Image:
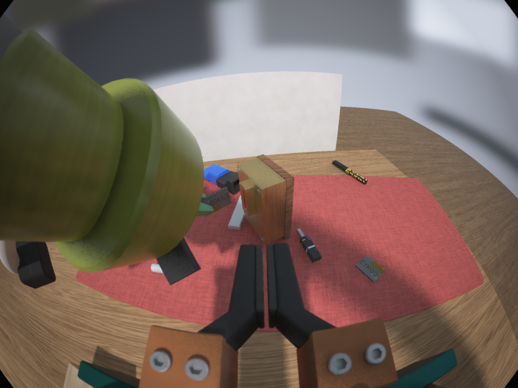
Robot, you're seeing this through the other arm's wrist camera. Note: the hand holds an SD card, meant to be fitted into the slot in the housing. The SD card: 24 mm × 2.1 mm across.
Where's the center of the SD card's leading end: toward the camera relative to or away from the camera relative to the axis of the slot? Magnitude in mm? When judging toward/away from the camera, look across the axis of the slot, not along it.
Hard to tell from this view: probably between 8.0 mm toward and 9.0 mm away. A closer look or another angle would help.

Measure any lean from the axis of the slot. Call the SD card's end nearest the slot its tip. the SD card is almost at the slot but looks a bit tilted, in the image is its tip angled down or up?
its tip is angled up.

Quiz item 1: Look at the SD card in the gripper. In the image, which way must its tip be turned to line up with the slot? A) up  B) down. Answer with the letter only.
B

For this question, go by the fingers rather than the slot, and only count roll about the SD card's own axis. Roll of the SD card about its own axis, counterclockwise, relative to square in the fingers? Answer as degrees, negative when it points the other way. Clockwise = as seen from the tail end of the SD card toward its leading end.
28
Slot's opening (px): (243, 199)
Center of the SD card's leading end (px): (229, 195)
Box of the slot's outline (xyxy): [241, 189, 245, 209]
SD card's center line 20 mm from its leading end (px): (212, 203)
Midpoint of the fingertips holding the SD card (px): (207, 204)
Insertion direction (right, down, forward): [0.88, -0.33, 0.34]
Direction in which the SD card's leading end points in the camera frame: [0.83, -0.45, 0.33]
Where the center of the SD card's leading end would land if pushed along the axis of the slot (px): (241, 190)
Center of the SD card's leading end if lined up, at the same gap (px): (231, 204)
